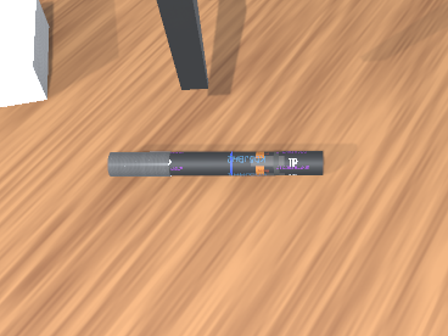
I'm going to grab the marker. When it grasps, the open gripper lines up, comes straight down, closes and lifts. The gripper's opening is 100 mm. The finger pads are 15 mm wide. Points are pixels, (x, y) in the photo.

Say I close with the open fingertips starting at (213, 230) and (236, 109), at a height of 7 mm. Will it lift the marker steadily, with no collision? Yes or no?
Yes
